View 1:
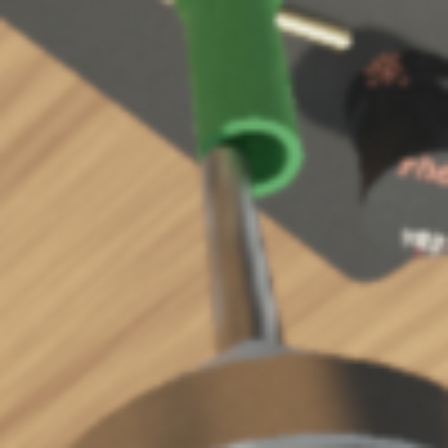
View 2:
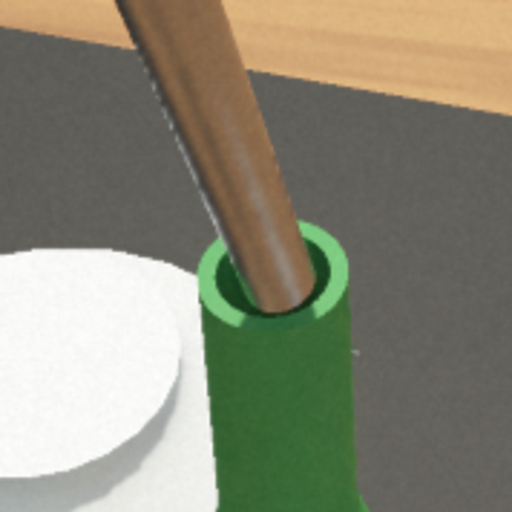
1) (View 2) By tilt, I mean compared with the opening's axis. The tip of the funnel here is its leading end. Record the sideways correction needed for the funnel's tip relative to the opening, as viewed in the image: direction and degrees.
Left, 11.0°
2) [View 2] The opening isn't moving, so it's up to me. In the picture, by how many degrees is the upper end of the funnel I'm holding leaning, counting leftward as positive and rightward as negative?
11.0°
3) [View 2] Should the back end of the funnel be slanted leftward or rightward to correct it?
It should be slanted rightward.
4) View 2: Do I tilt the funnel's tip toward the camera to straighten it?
Yes.
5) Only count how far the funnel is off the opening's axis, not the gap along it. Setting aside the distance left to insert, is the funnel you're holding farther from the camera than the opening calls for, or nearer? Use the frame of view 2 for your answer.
Nearer
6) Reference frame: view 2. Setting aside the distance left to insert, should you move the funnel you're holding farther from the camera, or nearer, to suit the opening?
Farther
